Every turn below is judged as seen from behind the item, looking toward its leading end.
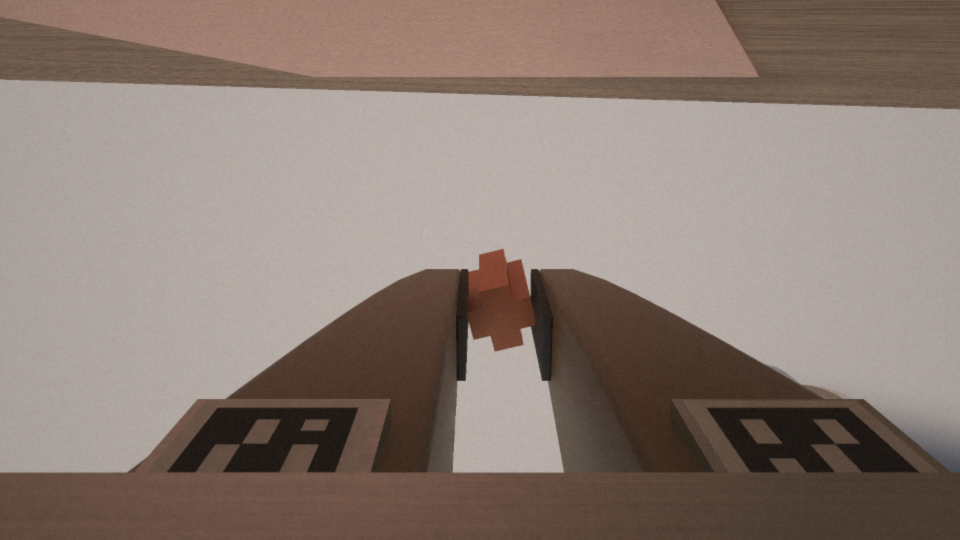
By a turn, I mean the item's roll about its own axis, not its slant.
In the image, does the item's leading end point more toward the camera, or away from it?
Away

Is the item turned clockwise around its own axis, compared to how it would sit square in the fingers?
No
